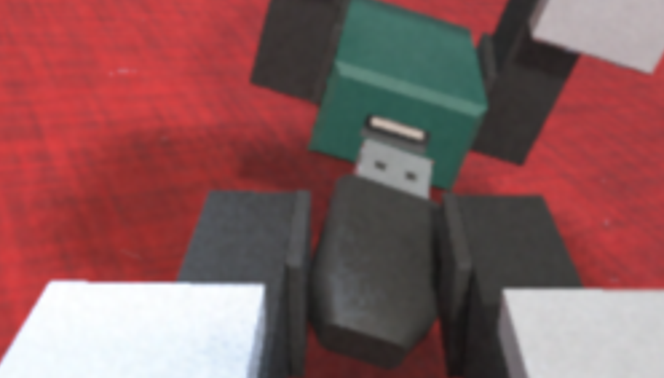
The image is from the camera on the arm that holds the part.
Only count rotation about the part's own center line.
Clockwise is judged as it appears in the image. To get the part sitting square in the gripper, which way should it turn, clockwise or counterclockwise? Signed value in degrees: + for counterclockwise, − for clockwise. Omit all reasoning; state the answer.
17

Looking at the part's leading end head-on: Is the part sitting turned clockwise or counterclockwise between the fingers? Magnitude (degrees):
17° counterclockwise

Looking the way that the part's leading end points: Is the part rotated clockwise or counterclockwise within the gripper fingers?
Clockwise
